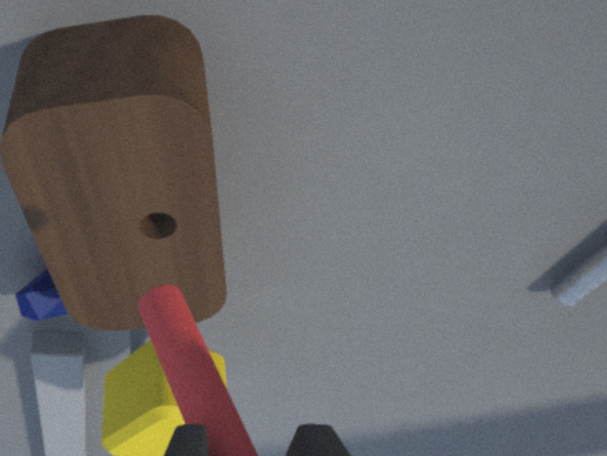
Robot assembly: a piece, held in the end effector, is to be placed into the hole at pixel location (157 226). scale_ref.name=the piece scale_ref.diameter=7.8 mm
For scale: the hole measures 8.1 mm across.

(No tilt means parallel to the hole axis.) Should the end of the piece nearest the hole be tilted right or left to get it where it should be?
right

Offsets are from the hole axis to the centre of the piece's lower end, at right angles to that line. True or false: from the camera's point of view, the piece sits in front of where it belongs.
True

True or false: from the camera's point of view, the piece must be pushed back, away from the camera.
True

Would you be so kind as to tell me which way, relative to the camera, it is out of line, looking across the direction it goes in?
Toward the camera
